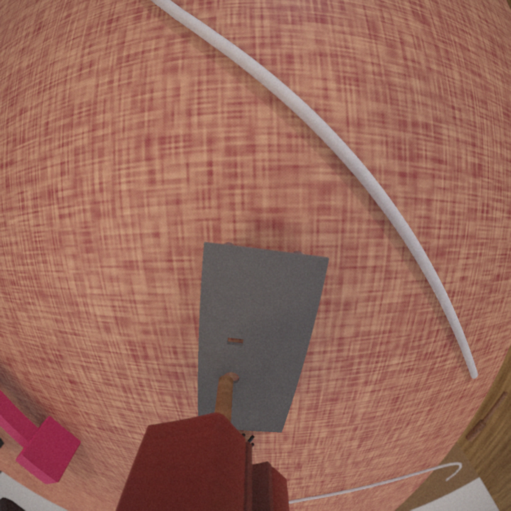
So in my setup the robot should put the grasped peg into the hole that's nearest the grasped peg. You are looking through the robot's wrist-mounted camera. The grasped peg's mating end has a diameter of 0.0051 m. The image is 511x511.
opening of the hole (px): [231, 378]
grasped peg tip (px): [226, 380]
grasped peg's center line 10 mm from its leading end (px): [224, 401]
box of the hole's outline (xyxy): [223, 372, 239, 384]
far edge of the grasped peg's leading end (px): [225, 385]
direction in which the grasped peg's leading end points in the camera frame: [-0.03, -0.27, 0.96]
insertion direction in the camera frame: [0.00, -0.26, 0.97]
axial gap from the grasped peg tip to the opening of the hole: 1.3 mm
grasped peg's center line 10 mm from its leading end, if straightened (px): [223, 401]
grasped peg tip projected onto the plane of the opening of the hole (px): [226, 378]
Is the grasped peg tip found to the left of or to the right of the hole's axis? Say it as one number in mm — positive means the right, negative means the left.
-1.7
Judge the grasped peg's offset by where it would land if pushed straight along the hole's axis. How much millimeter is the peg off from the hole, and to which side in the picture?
1.7 mm to the left
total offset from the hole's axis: 1.7 mm
